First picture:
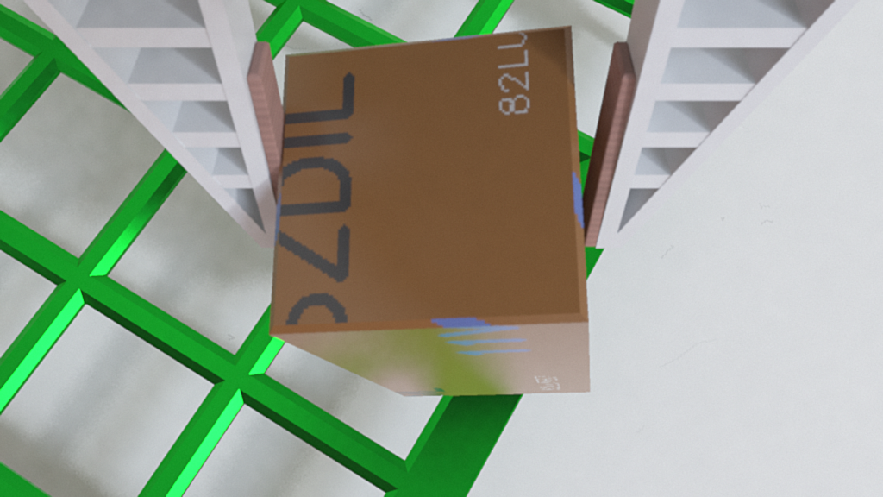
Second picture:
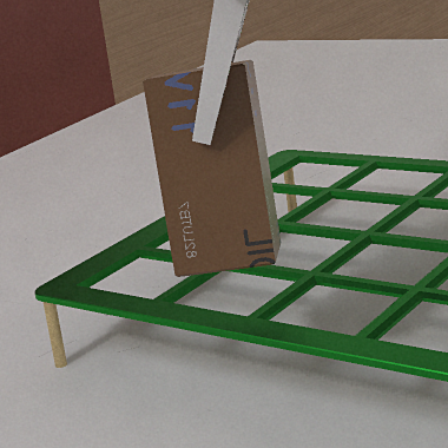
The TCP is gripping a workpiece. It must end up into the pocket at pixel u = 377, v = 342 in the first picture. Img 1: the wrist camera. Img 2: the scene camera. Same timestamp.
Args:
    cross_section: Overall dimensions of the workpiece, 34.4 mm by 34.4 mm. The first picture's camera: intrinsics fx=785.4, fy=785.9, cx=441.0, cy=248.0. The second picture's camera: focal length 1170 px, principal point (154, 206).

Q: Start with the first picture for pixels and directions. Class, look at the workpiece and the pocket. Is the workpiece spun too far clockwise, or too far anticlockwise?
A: anticlockwise
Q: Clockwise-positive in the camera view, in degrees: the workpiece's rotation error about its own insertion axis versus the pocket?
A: -31°
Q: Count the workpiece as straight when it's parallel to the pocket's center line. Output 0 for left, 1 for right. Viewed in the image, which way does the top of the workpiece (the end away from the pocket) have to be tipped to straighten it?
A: 1
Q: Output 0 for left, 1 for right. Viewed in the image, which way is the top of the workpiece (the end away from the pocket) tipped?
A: 0
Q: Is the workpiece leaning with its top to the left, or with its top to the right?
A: Top to the left
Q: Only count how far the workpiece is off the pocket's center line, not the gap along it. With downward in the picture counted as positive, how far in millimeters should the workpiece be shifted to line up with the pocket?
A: +3.0 mm
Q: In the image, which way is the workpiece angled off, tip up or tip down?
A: Tip up
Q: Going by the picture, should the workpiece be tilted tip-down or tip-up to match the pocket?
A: tip-down
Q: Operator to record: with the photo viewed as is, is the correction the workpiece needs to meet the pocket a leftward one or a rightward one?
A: Leftward
